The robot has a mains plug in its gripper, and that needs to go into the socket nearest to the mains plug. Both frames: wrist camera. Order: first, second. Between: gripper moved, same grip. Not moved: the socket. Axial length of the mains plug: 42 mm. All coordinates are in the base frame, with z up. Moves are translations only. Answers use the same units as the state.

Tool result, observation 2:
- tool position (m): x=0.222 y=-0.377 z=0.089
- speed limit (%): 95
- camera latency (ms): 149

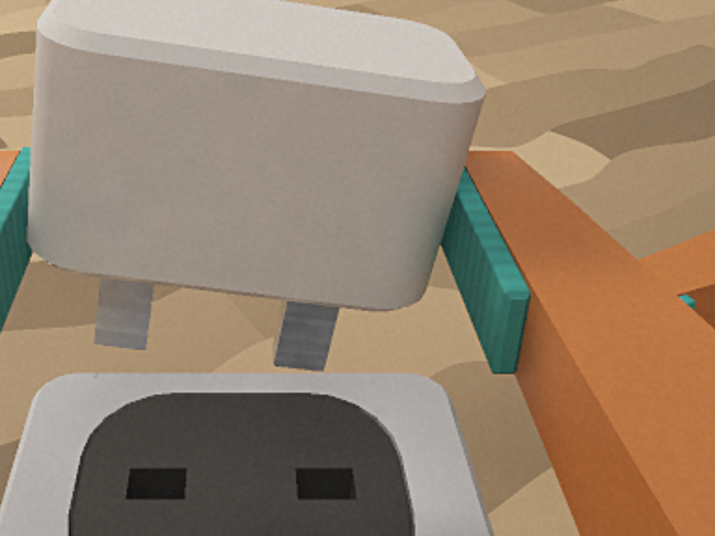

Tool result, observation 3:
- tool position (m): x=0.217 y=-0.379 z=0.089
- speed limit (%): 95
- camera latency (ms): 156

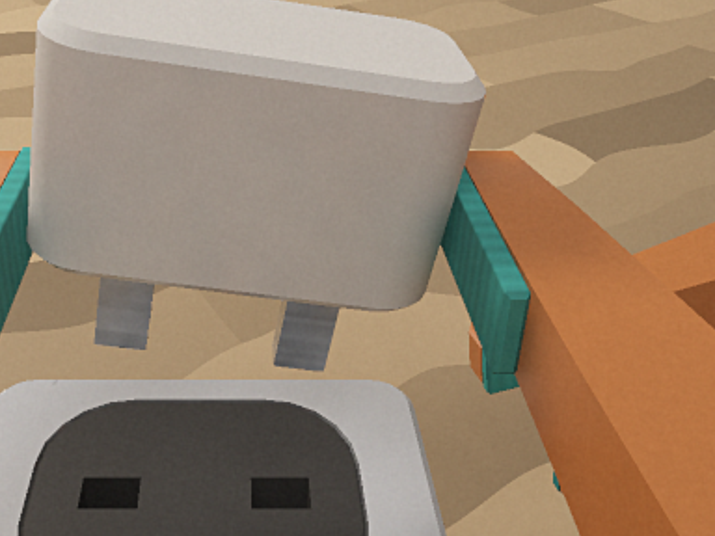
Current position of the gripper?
x=0.217 y=-0.379 z=0.089
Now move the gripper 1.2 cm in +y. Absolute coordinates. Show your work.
Now at x=0.217 y=-0.379 z=0.089
Move by x=0.000 y=0.012 z=0.000
x: 0.217 + 0.000 = 0.217
y: -0.379 + 0.012 = -0.367
z: 0.089 + 0.000 = 0.089
Final answer: x=0.217 y=-0.367 z=0.089
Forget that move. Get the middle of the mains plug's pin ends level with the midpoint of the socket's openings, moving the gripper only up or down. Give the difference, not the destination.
x=0.000 y=0.000 z=-0.019
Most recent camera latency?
156 ms
